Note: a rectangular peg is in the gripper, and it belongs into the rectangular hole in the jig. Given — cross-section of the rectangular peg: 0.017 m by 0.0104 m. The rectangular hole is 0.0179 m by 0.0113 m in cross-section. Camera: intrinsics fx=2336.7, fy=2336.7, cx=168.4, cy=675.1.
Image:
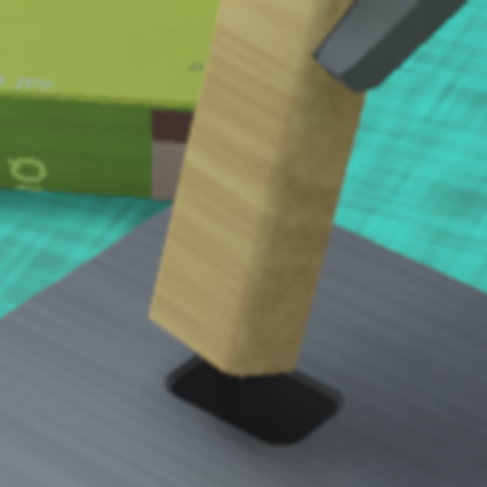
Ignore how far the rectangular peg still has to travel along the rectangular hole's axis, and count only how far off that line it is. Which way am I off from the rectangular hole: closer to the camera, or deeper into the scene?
Deeper into the scene.

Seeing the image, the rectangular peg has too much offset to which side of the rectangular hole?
The left

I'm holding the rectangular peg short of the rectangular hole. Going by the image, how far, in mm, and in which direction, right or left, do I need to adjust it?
3.8 mm, right

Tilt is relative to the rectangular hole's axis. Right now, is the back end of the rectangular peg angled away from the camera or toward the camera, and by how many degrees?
Away from the camera, 15 degrees

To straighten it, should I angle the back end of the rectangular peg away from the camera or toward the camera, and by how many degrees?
Toward the camera, 15 degrees

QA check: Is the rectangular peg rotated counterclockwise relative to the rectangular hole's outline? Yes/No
No

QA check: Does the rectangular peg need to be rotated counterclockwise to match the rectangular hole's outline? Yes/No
Yes

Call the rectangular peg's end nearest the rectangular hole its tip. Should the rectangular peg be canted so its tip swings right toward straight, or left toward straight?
Right

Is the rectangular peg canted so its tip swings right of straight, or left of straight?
Left

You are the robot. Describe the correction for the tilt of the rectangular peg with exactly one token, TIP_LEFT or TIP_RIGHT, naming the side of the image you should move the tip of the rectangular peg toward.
TIP_RIGHT
